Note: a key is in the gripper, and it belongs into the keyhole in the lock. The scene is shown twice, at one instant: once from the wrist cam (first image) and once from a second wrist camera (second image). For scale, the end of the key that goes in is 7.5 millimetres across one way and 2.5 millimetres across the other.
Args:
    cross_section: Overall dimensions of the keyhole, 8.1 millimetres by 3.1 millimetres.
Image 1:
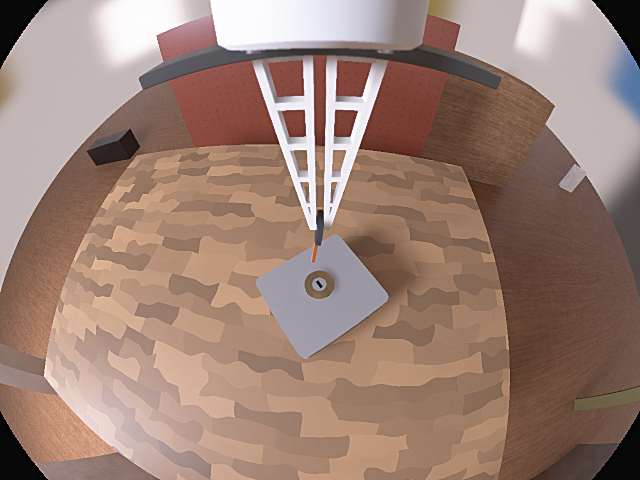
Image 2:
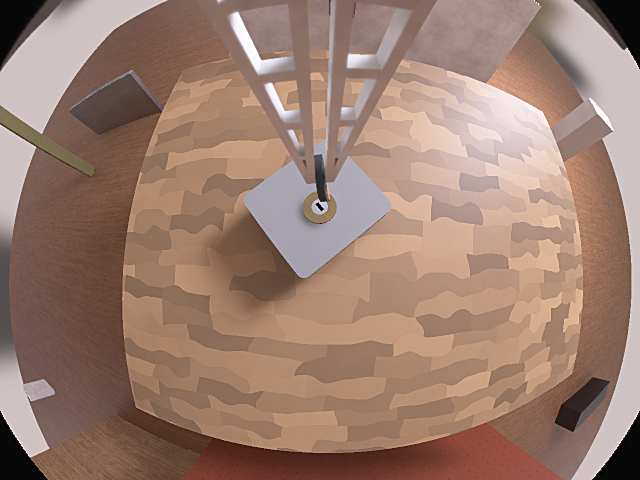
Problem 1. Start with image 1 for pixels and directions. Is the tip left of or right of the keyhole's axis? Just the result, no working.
Left
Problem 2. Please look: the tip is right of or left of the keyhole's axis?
Left
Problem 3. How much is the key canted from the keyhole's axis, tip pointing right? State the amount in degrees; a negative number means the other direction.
-7
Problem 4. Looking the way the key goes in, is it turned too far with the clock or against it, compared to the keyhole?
With it
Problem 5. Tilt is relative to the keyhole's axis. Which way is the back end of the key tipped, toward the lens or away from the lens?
Away from the lens
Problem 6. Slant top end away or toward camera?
toward
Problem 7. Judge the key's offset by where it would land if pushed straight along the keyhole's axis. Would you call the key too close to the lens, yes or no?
No
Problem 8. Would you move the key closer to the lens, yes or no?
Yes
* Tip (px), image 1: (312, 260)
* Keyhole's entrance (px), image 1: (319, 284)
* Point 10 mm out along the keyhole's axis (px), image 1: (319, 280)
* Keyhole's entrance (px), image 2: (319, 206)
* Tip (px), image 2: (328, 197)
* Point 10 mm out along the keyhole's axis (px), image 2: (319, 202)
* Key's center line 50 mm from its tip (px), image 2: (319, 172)
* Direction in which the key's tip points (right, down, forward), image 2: [0.12, 0.05, 0.99]
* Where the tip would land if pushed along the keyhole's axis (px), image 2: (326, 213)
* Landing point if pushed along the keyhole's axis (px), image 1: (313, 277)
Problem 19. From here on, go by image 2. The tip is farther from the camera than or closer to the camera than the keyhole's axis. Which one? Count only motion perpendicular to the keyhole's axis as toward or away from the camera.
Closer
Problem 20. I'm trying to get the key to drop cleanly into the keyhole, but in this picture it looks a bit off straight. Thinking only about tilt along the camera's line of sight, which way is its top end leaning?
Toward the camera
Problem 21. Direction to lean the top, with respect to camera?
Away from the camera.
